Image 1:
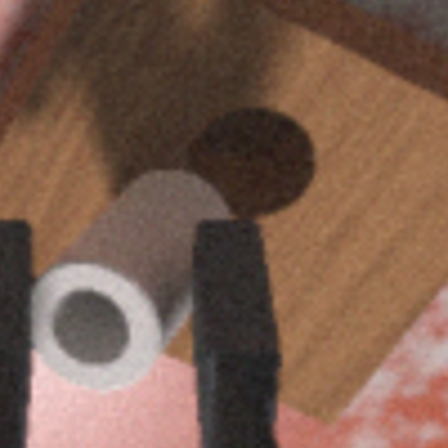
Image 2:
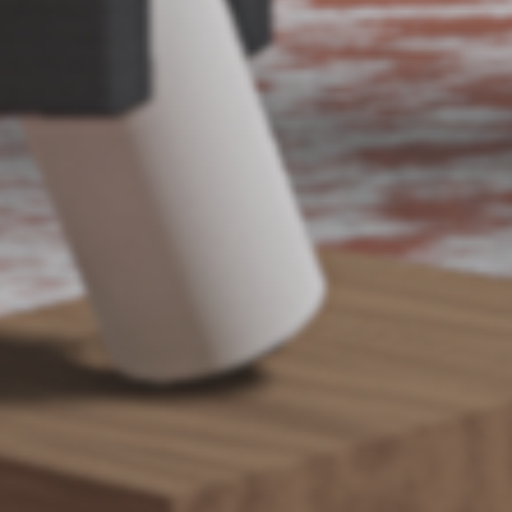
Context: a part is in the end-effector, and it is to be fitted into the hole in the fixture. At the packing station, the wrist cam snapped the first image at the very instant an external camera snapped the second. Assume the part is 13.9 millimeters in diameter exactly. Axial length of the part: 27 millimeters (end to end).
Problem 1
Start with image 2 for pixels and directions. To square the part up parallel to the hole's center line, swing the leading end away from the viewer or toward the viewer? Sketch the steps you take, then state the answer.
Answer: If it were straight, the part would be seen about 78° from end-on
It's seen about 64° from end-on
Its back end leans 78 - 64 = 14° toward the viewer, so its leading end points away from the viewer
So: toward
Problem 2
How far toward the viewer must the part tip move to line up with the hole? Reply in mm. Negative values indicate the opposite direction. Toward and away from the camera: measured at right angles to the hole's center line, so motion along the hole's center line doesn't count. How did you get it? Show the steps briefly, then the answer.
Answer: Image 2: leading end at [215, 317], hole at [172, 344]
Image 1: leading end at [173, 227], hole at [251, 164]
Let g be the gap along the axis, d the offset away from image 2's camera, and s the offset to the right in image 2
s ≈ 2.8 mm
In image 2 it looks 1.5 mm out along the axis: 0.98 g + 0.21 d = 1.5
In image 1 it looks -9.7 mm across the axis (right is positive): 0.99 d + 0.15 s = -9.7
Solving: g = 3.7 mm, d = -10.2 mm
So: -10.2
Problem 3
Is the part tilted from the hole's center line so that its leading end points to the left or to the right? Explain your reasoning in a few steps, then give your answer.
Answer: Leading end at [215, 317]
10 mm back along its center line: [163, 177]
If it were straight, that would be at [207, 157]
The difference has a component of 45.4 px to the left
At about 16.43 px/mm, that's 45.4 / 16.43 = 2.8 mm
Its back end leans asin(2.8 / 10) = 16° that way, so its leading end points to the right
So: right
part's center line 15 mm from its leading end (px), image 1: [131, 278]
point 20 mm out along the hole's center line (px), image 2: [158, 37]
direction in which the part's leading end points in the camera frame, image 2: [0.32, 0.88, 0.36]
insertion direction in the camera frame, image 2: [0.05, 0.99, 0.12]
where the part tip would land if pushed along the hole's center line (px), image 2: [217, 378]
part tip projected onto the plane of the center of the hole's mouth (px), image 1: [172, 210]
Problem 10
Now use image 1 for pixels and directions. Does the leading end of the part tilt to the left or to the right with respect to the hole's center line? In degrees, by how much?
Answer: 18° right
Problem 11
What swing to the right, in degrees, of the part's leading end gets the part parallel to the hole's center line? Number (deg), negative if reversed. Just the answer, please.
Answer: -18
